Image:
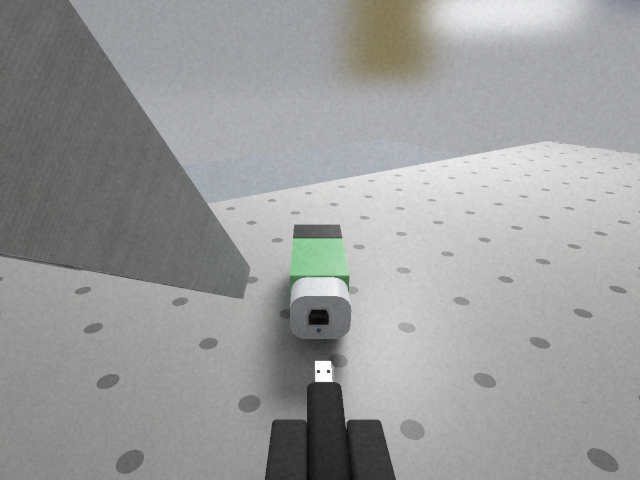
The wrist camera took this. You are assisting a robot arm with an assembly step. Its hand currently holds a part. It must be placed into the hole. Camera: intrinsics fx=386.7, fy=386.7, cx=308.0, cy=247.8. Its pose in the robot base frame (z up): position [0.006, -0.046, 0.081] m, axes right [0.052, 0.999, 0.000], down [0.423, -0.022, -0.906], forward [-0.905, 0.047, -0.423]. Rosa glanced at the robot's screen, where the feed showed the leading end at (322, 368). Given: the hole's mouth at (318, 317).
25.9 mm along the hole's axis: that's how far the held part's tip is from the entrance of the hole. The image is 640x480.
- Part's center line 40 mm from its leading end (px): (328, 472)
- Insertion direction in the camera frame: [0.00, -0.42, 0.91]
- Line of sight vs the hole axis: 35.1°
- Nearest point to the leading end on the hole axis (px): (320, 359)
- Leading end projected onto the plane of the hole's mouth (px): (320, 325)
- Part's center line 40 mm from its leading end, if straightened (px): (327, 473)
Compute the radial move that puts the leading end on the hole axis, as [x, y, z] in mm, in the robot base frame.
[0.0, -0.8, 4.1]
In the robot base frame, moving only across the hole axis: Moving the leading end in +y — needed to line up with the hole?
No
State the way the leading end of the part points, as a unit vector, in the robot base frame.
[-1.00, 0.05, -0.01]
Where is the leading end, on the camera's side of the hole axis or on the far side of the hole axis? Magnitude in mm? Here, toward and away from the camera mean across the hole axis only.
Far side, 4 mm
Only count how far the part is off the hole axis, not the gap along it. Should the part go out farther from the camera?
No
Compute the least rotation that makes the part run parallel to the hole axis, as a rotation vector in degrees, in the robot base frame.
[0, 0, 0]
